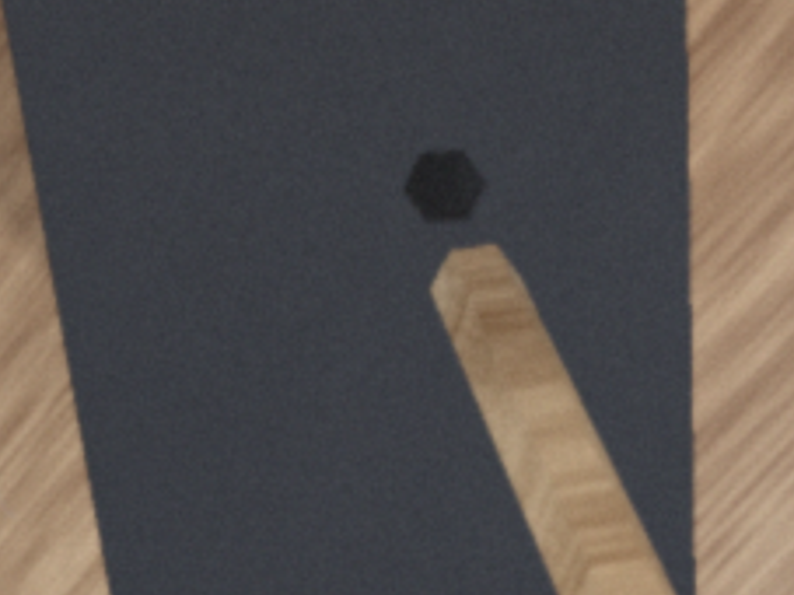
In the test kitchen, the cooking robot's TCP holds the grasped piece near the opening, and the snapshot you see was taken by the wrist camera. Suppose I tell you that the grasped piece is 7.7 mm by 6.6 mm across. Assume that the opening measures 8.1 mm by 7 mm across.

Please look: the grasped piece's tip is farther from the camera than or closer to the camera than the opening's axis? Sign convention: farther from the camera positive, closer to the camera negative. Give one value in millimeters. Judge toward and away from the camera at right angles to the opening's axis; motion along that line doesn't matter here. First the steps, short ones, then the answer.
Leading end at (474, 282), opening at (443, 186)
Gap along the axis ≈ 31.1 mm
Pushed straight in, it lands at (456, 148)
Its miss has a component of 36.3 px closer to the camera
Scale that way ≈ 9.75 px/mm
Offset = 36.3 / 9.75 = 3.7 mm
Answer: -3.7

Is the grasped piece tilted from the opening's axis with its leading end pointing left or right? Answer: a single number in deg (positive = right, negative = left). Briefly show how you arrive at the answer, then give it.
Leading end at (474, 282)
30 mm back along its center line: (564, 480)
If it were straight, that would be at (498, 453)
The difference has a component of 62.9 px right
At about 13.64 px/mm, that's 62.9 / 13.64 = 4.6 mm
Its rear end leans asin(4.6 / 30) = 9° that way, so its leading end points left
Answer: -9

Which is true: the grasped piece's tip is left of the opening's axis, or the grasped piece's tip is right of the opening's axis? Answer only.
right

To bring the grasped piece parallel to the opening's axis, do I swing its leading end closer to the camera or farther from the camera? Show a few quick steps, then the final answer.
If it were straight, the grasped piece would be seen about 25° from end-on
It's seen about 32° from end-on
Its rear end leans 32 - 25 = 7° farther from the camera, so its leading end points closer to the camera
Answer: farther

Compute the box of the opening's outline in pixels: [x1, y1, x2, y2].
[404, 151, 482, 221]

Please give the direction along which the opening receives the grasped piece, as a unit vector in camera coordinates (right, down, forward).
[-0.09, -0.52, 0.85]

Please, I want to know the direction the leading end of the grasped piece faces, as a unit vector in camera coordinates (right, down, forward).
[-0.25, -0.58, 0.77]

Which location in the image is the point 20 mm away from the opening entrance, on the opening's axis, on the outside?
(454, 271)

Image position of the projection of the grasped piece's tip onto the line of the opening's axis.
(460, 324)

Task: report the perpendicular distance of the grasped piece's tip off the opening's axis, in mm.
4.1

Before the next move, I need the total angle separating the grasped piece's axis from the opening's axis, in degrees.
11
